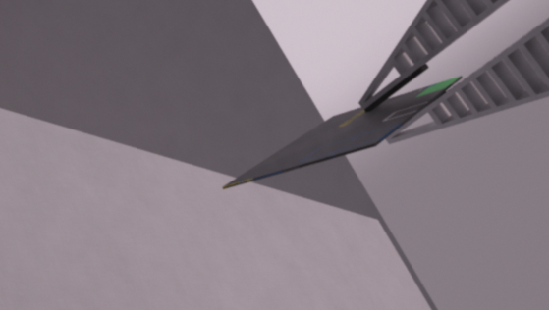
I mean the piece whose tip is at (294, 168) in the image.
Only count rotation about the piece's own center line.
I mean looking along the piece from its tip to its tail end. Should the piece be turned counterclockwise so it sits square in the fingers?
Yes

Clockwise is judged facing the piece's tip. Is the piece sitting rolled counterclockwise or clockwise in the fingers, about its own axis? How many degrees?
Clockwise, 18°

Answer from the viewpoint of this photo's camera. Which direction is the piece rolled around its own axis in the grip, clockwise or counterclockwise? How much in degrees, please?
Clockwise, 18°
